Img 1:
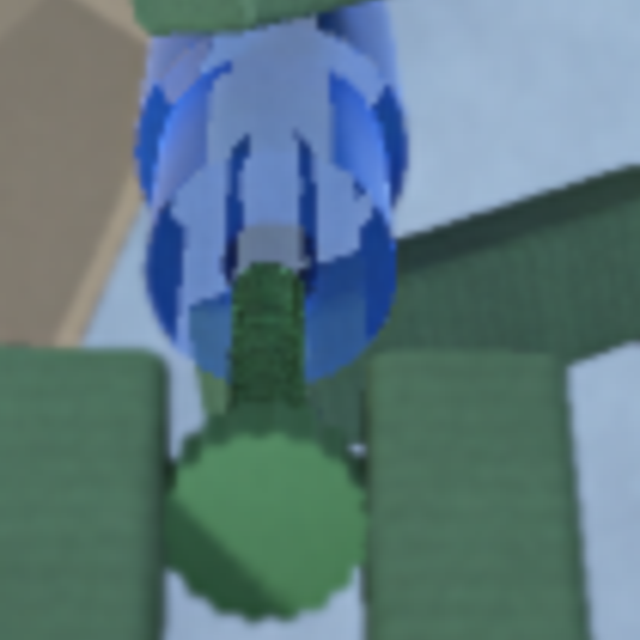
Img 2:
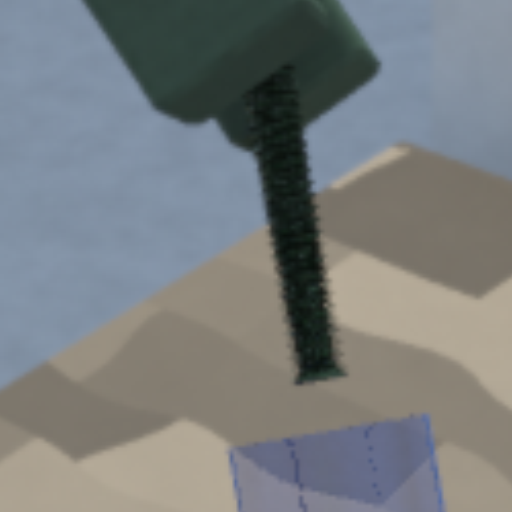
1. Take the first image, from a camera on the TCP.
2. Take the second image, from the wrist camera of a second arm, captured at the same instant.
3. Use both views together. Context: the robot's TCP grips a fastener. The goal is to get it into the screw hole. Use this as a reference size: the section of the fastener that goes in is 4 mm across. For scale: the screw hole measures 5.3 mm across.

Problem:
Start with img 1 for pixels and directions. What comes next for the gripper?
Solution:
It's lined up and straight, so push it straight in.
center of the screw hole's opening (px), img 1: (270, 270)
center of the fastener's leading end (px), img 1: (268, 292)
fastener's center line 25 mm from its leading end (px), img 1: (265, 485)
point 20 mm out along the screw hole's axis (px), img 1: (269, 413)
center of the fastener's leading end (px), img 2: (320, 380)
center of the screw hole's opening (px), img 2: (328, 431)
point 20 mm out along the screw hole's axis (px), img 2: (278, 145)
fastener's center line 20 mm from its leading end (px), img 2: (270, 93)
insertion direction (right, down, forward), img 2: [0.17, 0.98, 0.04]
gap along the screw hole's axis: 4 mm
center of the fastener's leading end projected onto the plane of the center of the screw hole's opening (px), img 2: (329, 430)
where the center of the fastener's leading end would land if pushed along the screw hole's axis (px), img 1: (268, 269)
